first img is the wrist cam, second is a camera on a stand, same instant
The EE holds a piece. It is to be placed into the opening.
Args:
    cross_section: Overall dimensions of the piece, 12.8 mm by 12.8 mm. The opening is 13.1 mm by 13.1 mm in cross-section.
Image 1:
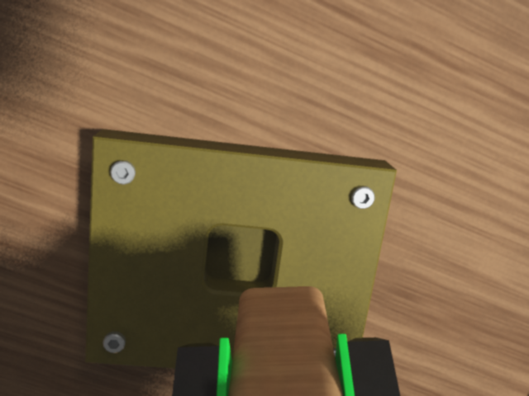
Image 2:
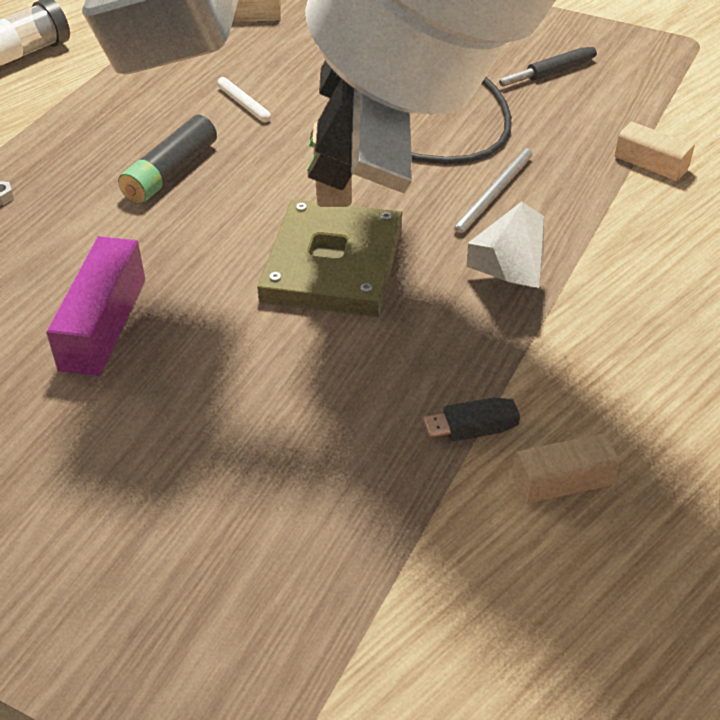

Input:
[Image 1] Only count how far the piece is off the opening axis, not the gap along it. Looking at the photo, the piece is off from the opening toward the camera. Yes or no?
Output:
No

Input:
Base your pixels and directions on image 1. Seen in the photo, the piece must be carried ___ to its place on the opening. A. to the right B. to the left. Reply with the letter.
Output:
B

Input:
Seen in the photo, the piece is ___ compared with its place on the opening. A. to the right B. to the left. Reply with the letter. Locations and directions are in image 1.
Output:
A

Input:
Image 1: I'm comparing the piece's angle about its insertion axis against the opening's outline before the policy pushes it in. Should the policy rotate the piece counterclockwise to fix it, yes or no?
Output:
No.

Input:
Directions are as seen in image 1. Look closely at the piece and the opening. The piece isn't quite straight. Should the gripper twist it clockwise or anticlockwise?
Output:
clockwise

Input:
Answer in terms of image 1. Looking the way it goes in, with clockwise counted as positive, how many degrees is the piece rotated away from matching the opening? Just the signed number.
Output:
-9.8

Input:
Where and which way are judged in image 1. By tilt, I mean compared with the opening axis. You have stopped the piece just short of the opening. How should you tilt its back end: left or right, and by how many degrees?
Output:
Right, 4.1°

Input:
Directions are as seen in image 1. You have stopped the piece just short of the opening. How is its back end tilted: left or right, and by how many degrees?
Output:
Left, 4.1°
